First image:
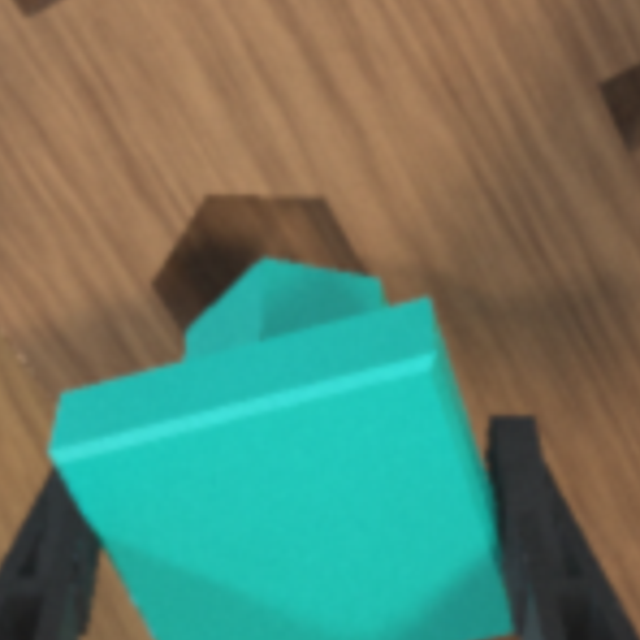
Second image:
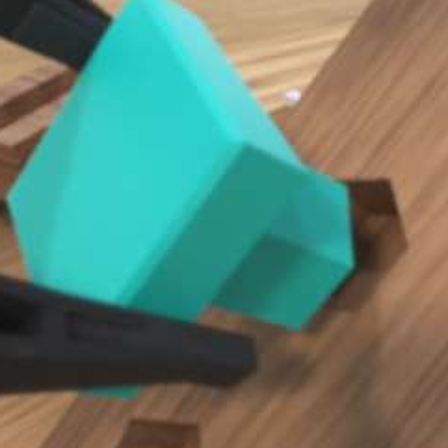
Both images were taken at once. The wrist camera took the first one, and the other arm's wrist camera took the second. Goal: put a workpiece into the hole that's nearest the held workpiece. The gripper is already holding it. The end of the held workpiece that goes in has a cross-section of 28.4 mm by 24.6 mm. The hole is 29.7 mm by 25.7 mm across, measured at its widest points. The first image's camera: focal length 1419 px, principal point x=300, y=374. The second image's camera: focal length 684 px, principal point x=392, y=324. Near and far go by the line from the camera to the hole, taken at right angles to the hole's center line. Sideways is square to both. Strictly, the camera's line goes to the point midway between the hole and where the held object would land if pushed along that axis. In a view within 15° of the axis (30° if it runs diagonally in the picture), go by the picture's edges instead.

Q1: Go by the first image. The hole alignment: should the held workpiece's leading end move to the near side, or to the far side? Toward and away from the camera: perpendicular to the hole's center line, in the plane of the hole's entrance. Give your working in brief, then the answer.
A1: The first image: leading end at x=300, y=349, hole at x=264, y=288
The second image: leading end at x=295, y=250, hole at x=340, y=243
Let g be the gap along the axis, d the offset away from the first image's camera, and s the offset to the right in the first image
s ≈ 5.2 mm
In the first image it looks 7.1 mm out along the axis: 0.43 g + 0.9 d - 0.03 s = 7.1
In the second image it looks 5.7 mm out along the axis: 0.67 g + 0.47 d - 0.58 s = 5.7
Solving: g = 11.1 mm, d = 2.8 mm
=> near side
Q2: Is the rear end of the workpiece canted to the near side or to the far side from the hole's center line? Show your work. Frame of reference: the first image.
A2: Leading end at x=300, y=349
30 mm back along its center line: x=300, y=514
If it were straight, that would be at x=292, y=482
The difference has a component of 33.5 px to the far side
At about 7.83 px/mm, that's 33.5 / 7.83 = 4.3 mm
Its rear end leans asin(4.3 / 30) = 8° that way, so its leading end points to the near side
=> far side
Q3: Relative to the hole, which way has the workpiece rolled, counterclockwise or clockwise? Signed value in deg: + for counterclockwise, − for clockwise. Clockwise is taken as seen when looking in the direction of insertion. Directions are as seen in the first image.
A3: -11
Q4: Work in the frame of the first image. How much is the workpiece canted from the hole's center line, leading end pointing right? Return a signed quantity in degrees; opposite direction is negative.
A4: -2
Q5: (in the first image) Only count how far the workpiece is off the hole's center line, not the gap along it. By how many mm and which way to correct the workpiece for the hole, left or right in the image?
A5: 5.2 mm left
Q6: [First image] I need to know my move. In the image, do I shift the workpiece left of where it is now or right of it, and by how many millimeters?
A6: Left of it, 5.2 mm
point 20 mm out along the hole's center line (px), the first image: x=256, y=361
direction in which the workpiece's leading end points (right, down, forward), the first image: [0.00, -0.60, 0.80]
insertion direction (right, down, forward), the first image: [0.03, -0.48, 0.88]
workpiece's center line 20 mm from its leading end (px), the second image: x=197, y=212
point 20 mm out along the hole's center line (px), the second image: x=271, y=196
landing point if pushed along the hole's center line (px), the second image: x=332, y=272
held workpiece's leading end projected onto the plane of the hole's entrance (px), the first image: x=302, y=309
